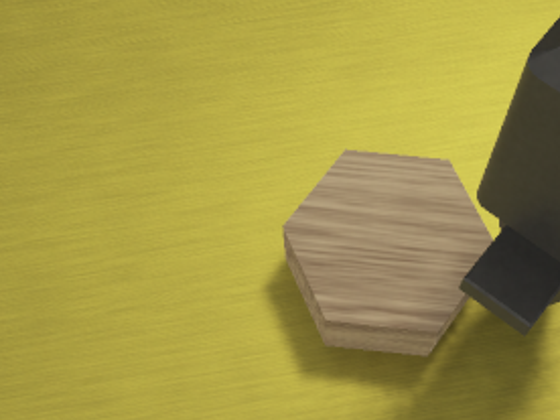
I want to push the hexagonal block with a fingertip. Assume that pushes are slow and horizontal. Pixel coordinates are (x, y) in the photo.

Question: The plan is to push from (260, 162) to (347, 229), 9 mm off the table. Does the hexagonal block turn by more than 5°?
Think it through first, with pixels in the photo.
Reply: In the photo, it goes mostly right.
The center of mass is at (386, 253). Projected to the push's height, it's at (385, 258).
The push's line passes through the center of mass.
Pushing right, through the center of mass, slides it with almost no turn.
Answer: No.
